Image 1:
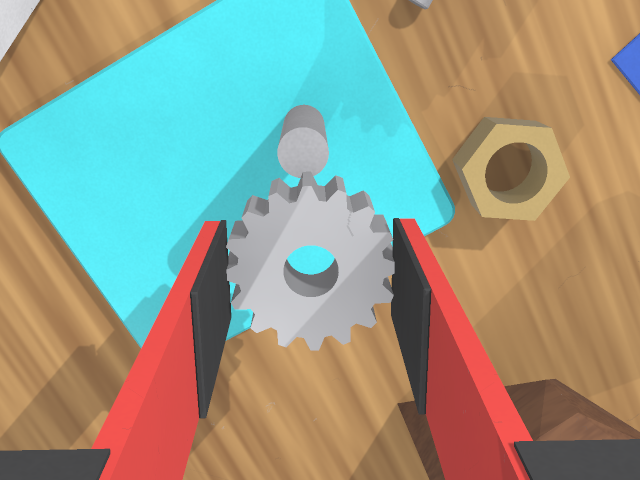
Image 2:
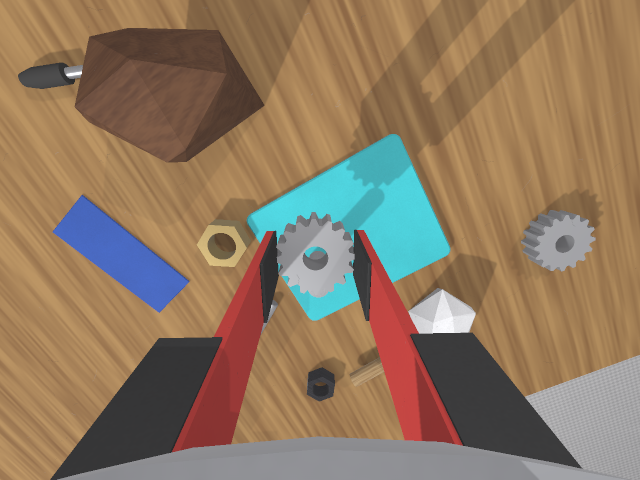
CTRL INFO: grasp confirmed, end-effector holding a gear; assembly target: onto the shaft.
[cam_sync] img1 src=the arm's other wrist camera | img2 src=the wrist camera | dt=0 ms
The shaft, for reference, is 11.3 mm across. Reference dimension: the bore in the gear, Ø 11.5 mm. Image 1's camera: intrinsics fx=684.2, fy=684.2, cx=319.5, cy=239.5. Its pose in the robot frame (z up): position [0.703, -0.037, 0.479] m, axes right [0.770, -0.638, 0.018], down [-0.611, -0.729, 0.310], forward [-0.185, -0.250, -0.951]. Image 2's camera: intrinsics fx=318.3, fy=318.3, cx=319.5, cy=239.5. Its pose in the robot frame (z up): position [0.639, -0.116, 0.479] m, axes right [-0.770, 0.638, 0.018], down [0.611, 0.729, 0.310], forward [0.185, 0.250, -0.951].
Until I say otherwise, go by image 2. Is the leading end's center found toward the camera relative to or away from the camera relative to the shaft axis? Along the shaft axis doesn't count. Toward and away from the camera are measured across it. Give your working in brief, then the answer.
Leading end at [315, 248], shaft at [318, 287]
Gap along the axis ≈ 1.6 mm
Pushed straight on, it lands at [315, 247]
Its miss has a component of 40.3 px toward the camera
Scale that way ≈ 1.83 px/mm
Offset = 40.3 / 1.83 = 22.0 mm
Answer: Toward
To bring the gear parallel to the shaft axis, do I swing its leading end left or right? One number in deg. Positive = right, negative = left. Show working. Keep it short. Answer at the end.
Leading end at [315, 248]
10 mm back along its center line: [315, 255]
If it were straight, that would be at [315, 255]
The difference has a component of 0.0 px right
At about 2.18 px/mm, that's 0.0 / 2.18 = 0.0 mm
Its rear end leans asin(0.0 / 10) = 0° that way
Answer: 0
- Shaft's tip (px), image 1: [303, 153]
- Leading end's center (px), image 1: [310, 250]
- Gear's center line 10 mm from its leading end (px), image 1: [310, 265]
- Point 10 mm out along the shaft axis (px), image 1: [302, 162]
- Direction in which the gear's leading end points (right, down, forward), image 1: [-0.02, -0.31, 0.95]
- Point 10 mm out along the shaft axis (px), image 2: [318, 297]
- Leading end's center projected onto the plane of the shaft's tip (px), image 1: [310, 248]
